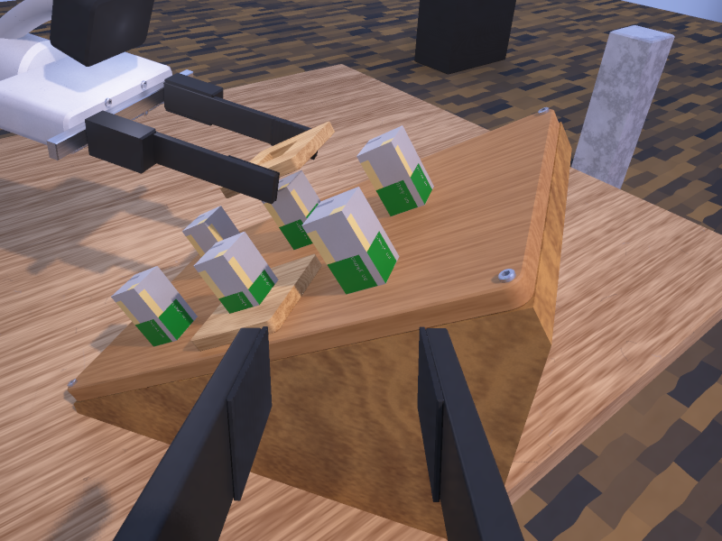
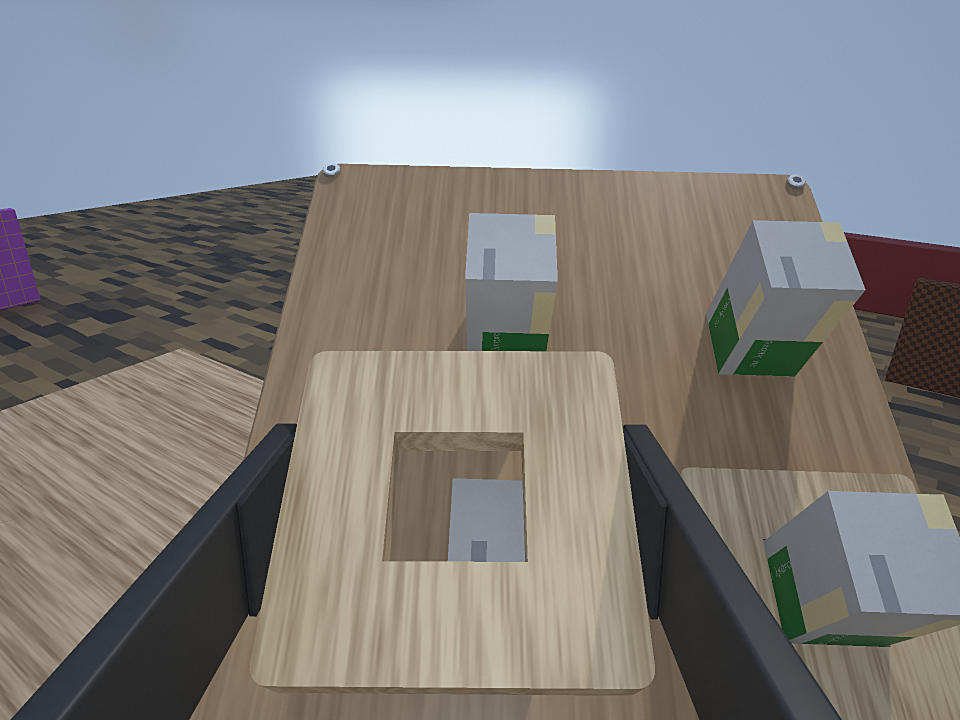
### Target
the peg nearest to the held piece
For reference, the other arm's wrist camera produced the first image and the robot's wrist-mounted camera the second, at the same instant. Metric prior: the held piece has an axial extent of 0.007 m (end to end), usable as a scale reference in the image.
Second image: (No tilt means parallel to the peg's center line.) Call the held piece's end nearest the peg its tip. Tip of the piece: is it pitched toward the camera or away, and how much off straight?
Toward, 2°
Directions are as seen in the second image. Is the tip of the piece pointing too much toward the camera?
Yes
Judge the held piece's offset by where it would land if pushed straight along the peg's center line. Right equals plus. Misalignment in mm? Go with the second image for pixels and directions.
-8.8 mm
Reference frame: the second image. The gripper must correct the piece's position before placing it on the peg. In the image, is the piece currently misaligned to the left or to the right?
To the left
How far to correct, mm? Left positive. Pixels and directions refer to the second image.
-8.8 mm
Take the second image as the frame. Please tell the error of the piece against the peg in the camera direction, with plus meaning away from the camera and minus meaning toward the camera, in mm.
+1.9 mm
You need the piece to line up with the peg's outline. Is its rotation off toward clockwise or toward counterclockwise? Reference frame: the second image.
It's off toward counterclockwise.
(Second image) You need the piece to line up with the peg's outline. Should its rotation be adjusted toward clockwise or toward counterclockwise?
It should be adjusted toward clockwise.
